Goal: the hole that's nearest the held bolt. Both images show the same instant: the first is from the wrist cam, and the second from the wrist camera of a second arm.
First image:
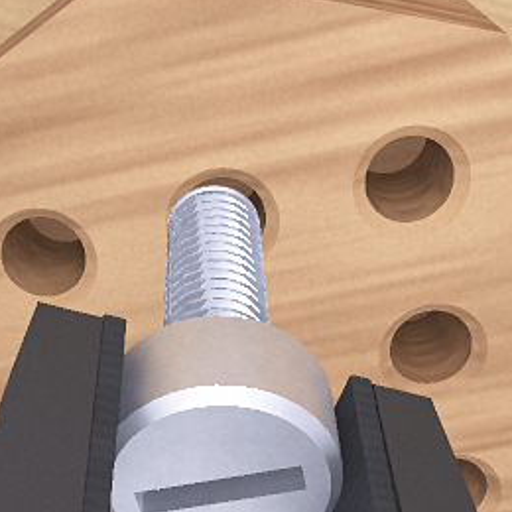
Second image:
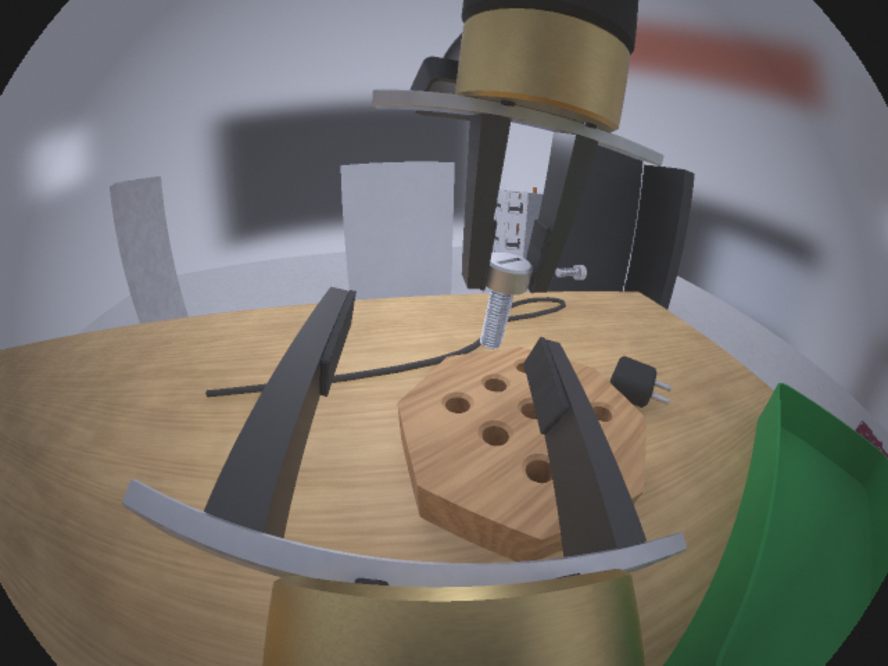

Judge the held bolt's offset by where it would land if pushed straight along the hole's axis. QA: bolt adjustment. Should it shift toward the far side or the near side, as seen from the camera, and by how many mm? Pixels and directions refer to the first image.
Far side, 7.8 mm
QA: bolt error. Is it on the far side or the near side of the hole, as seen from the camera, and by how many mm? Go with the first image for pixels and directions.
Near side, 7.8 mm
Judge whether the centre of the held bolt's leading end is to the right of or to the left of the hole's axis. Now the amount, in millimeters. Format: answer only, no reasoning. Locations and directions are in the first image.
left, 1.2 mm
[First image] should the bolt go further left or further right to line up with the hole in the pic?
further right
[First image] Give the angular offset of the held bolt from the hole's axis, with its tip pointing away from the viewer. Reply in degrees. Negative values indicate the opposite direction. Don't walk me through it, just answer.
-9.5
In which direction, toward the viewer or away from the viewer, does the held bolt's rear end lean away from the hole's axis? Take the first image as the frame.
away
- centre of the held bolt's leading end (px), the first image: [213, 225]
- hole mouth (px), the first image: [222, 224]
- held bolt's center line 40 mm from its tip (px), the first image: [218, 431]
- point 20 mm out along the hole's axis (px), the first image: [223, 277]
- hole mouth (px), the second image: [495, 382]
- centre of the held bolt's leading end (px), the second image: [490, 342]
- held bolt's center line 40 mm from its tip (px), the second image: [505, 277]
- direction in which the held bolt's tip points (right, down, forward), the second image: [-0.10, 0.79, 0.61]
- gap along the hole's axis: 22.0 mm
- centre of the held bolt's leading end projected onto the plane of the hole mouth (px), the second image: [486, 375]
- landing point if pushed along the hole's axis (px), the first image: [214, 172]
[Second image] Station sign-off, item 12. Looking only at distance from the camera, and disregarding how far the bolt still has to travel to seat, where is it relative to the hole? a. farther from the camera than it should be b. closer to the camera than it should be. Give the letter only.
a
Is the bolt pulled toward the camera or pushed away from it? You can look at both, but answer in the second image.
pushed
